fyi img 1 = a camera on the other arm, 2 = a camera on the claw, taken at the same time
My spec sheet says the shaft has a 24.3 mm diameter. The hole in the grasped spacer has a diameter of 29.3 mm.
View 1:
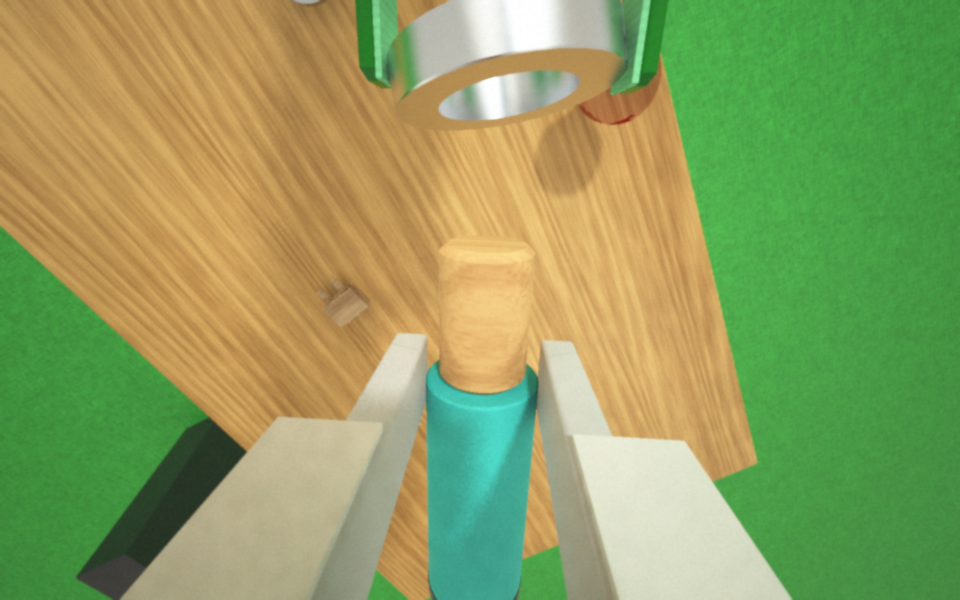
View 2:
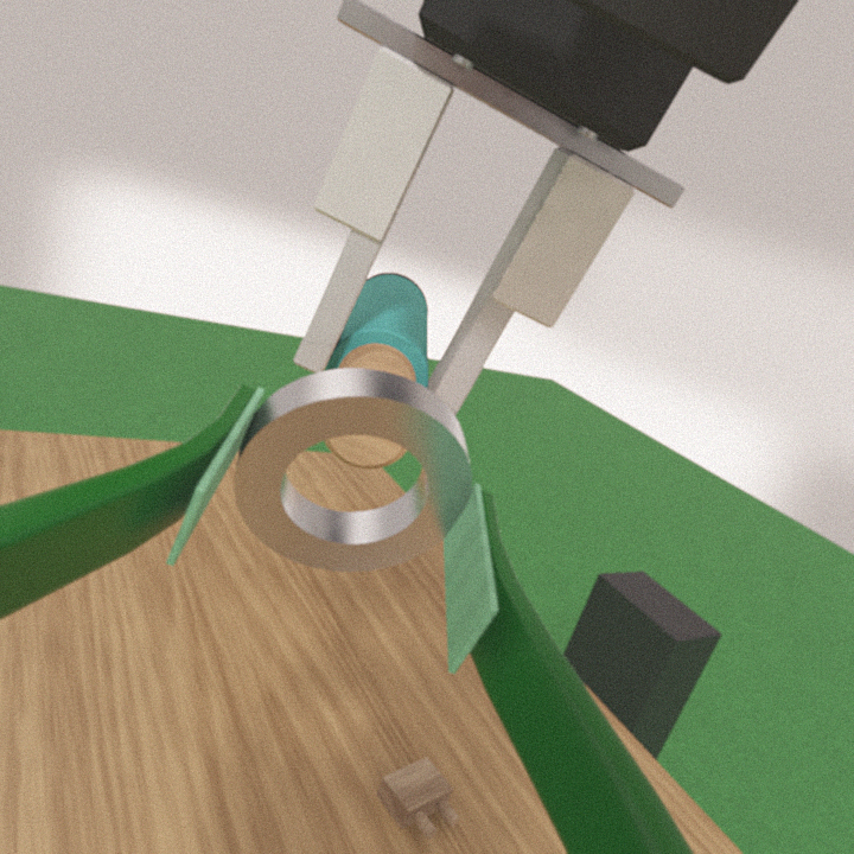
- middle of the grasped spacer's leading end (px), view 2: [354, 462]
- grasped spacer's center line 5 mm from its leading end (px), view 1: [504, 73]
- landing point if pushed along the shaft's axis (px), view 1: [500, 250]
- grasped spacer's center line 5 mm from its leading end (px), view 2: [355, 477]
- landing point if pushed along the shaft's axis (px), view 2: [366, 403]
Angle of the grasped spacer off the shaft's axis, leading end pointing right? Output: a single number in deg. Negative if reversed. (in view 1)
11
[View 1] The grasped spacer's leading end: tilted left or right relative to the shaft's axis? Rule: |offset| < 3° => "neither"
right
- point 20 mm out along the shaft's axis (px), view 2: [360, 466]
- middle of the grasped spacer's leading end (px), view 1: [507, 99]
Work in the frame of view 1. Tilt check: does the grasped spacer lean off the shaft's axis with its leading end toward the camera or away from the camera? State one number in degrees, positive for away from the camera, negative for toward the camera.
-9
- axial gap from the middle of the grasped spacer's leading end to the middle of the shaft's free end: 3.23 cm
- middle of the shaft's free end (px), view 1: [487, 243]
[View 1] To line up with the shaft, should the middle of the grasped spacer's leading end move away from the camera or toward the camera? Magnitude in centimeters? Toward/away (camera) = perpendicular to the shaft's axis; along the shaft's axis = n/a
0.69 cm away
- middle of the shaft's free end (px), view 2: [366, 430]
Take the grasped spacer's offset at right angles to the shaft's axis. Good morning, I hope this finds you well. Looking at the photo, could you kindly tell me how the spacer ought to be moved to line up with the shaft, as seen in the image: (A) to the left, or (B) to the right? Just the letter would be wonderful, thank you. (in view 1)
A
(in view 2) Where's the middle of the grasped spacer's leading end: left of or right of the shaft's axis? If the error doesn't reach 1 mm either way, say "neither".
left
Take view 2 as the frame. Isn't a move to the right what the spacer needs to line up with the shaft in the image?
Yes
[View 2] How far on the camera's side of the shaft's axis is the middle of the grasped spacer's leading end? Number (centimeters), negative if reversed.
0.75
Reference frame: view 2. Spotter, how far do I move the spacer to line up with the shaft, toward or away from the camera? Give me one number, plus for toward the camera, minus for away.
-7.5 mm
